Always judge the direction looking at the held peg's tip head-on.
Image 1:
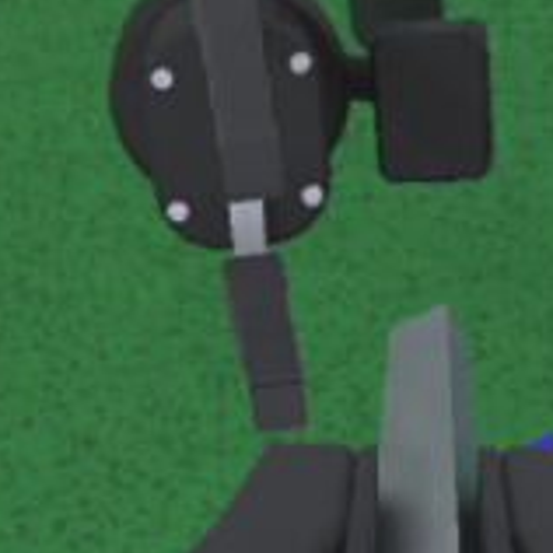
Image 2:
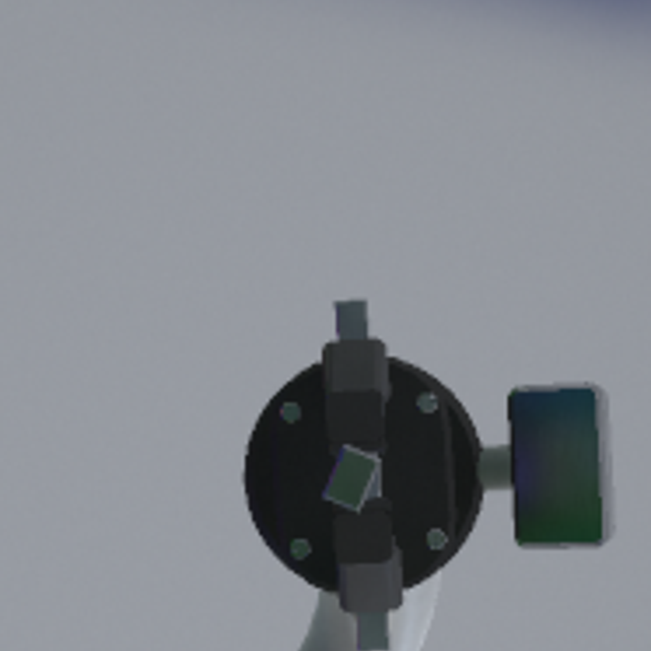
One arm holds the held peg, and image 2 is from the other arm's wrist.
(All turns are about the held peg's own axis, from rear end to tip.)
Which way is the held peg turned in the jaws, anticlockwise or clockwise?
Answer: Clockwise
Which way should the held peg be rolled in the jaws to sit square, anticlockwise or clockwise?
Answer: Anticlockwise
